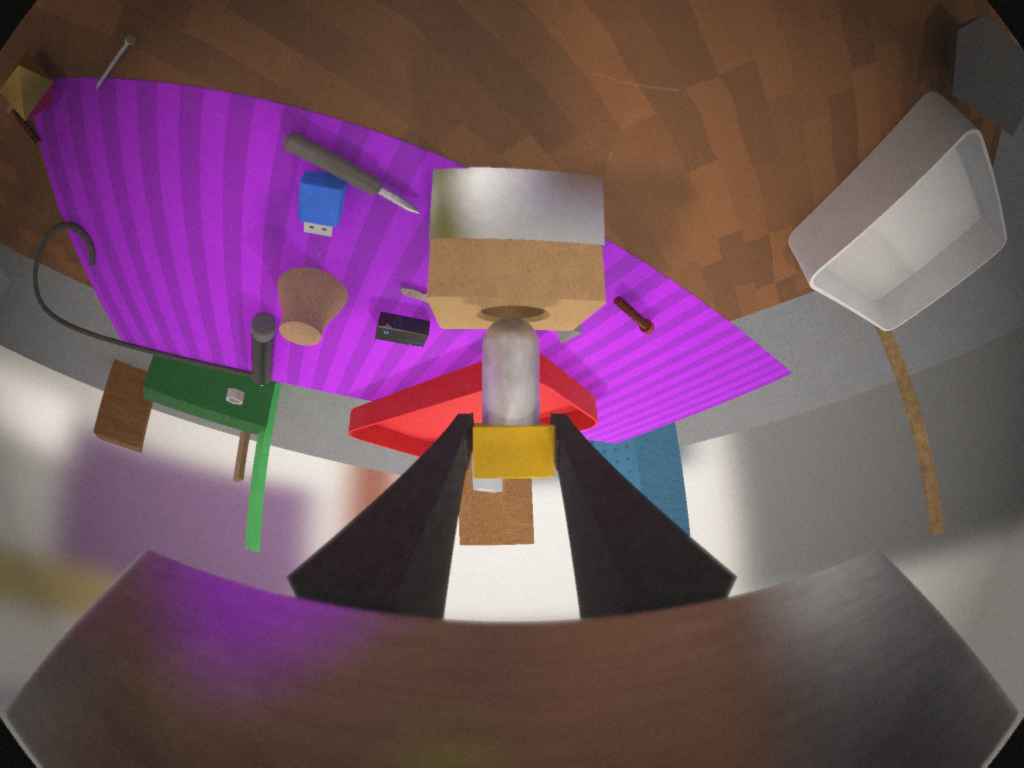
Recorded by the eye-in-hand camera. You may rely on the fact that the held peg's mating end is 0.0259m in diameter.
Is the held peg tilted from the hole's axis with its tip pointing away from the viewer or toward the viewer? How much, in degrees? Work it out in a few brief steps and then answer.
If it were straight, the held peg would be seen about 77° from end-on
It's seen about 77° from end-on
Its tail end leans 77 - 77 = 0°
=> 0°
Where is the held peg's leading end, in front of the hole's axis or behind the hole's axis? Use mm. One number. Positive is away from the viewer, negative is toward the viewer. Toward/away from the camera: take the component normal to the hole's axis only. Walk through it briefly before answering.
Tip at [510, 318], hole at [513, 315]
Gap along the axis ≈ 0.2 mm
Pushed straight in, it lands at [510, 317]
Its miss has a component of 2.5 px away from the viewer
Scale that way ≈ 0.52 px/mm
Offset = 2.5 / 0.52 = 4.8 mm
=> 4.8
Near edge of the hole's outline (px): [513, 306]
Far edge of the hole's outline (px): [513, 322]
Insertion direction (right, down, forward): [0.00, -1.00, 0.06]
